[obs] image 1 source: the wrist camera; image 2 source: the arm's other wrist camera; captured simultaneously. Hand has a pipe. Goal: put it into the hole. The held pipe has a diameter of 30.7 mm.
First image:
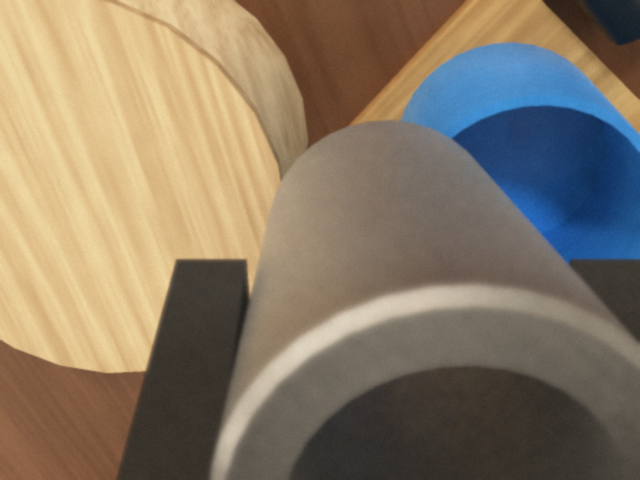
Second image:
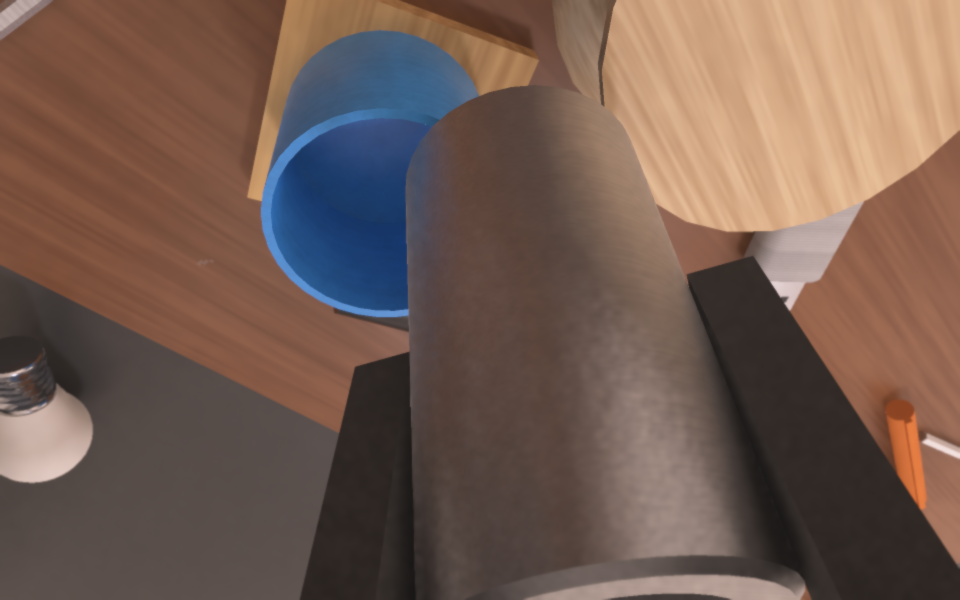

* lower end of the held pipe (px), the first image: [383, 236]
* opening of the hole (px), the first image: [529, 222]
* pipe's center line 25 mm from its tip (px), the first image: [403, 315]
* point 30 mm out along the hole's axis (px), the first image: [580, 354]
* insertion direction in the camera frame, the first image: [0.08, -0.46, 0.88]
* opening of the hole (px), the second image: [388, 225]
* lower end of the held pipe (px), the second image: [520, 188]
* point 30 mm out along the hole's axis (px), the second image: [392, 378]
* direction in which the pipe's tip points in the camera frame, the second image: [-0.09, -0.76, 0.65]
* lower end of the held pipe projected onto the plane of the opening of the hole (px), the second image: [516, 173]
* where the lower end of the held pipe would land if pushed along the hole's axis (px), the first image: [383, 222]
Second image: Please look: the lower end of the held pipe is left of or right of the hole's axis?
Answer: right
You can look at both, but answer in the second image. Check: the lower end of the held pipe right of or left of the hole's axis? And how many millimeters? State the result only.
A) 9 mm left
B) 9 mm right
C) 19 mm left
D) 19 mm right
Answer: D
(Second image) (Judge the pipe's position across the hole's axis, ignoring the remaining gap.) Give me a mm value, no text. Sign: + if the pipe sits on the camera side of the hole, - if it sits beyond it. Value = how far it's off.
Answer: 5
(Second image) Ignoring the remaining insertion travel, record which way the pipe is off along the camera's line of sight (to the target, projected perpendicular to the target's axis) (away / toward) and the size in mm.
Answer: Toward, 5 mm
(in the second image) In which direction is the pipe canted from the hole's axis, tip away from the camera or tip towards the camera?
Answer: towards
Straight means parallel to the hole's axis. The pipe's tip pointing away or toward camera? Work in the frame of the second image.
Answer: toward
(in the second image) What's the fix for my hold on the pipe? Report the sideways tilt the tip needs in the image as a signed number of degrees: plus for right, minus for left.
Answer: -3°
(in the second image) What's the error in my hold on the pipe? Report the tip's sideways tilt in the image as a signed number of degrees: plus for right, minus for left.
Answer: 3°
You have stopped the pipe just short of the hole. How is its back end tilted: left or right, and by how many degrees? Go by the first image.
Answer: Right, 6°
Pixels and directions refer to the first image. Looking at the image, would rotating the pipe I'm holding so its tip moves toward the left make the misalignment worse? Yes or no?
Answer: Yes
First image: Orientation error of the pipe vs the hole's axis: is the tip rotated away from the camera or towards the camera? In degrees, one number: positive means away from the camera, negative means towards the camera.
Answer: 7
